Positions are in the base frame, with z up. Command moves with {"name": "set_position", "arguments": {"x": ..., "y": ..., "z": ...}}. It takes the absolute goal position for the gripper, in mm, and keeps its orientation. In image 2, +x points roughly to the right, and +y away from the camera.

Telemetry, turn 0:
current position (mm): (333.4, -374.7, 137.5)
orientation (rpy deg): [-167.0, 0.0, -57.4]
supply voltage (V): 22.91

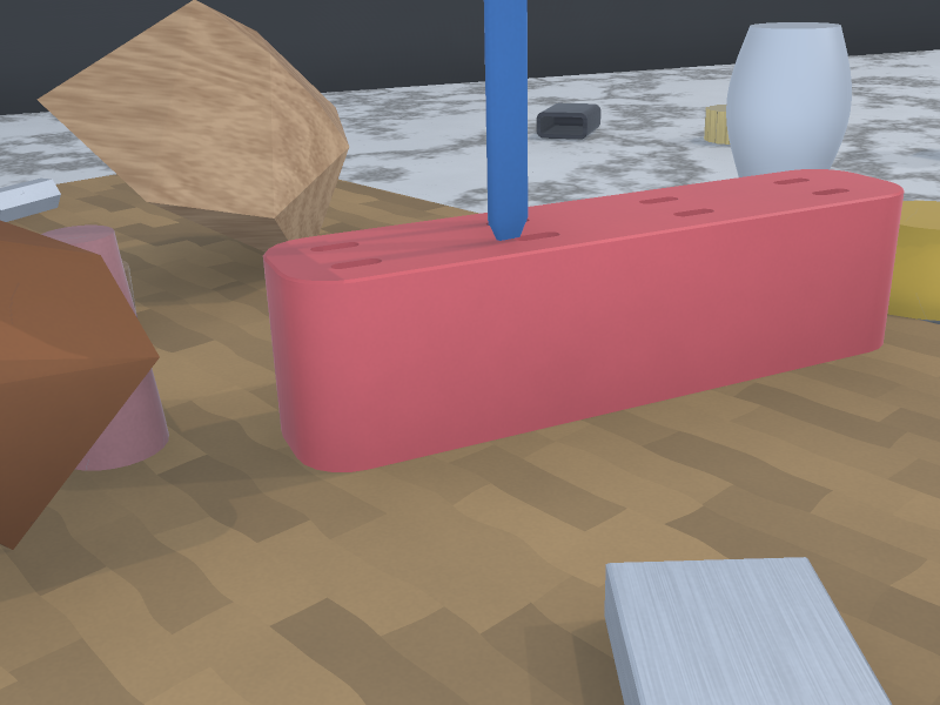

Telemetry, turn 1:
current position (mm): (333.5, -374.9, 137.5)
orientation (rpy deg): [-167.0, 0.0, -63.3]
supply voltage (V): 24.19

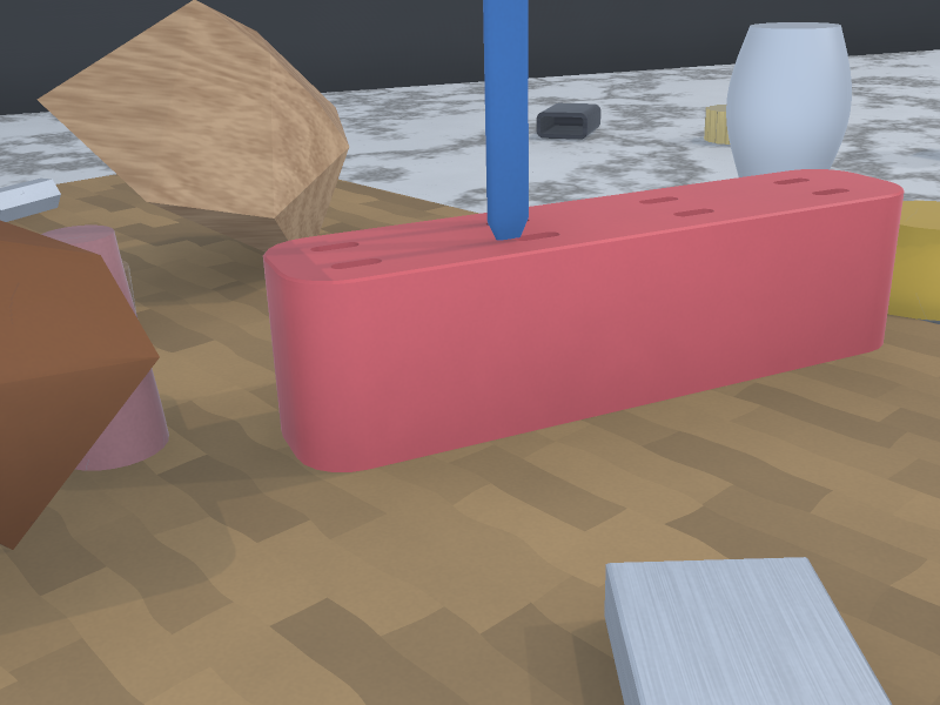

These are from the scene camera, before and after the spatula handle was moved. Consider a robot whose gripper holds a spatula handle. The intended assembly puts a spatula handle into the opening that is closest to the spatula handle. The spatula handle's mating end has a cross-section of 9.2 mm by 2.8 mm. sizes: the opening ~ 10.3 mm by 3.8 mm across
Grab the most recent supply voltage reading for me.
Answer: 24.19 V
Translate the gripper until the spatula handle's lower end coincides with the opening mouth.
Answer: {"name": "set_position", "arguments": {"x": 339.5, "y": -371.5, "z": 136.9}}
